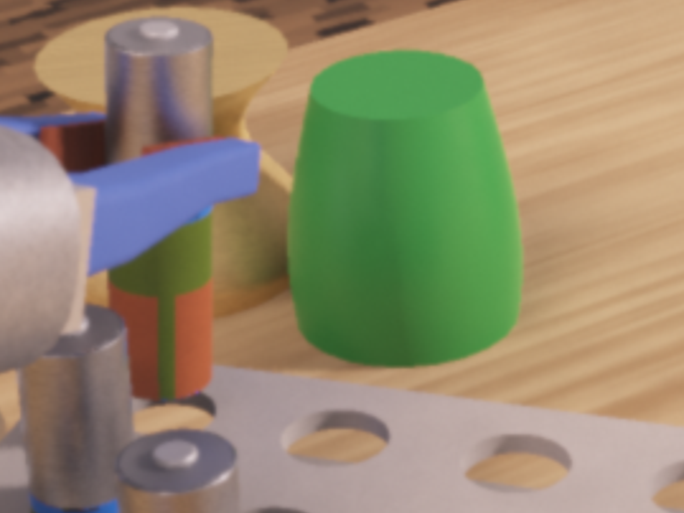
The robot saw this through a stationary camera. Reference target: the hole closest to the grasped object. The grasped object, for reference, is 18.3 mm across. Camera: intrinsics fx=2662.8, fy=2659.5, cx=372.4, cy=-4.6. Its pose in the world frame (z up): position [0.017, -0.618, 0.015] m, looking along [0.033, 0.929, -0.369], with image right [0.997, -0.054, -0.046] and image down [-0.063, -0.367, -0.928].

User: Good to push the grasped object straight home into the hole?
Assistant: No. Swing the grasped object's upper end 4° left, pivoting on its leading end. Then slide it straight in.
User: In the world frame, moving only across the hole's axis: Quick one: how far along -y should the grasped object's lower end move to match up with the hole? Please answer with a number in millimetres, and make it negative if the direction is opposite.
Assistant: 0.0
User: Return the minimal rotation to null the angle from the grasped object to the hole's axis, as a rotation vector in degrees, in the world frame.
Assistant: [1, -4, 0]
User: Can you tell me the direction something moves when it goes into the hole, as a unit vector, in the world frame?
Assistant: [0.00, 0.00, -1.00]
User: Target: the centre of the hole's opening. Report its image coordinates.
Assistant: (163, 413)
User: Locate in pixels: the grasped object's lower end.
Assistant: (160, 377)
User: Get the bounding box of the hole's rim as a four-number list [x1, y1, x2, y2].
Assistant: [109, 386, 216, 441]
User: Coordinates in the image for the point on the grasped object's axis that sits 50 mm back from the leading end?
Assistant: (159, 116)
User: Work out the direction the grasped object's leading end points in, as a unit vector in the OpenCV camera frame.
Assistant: [-0.02, 0.94, 0.34]
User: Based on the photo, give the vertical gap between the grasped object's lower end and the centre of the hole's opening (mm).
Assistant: 7.4 mm
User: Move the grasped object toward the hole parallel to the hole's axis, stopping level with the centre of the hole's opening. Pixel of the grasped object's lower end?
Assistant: (163, 413)
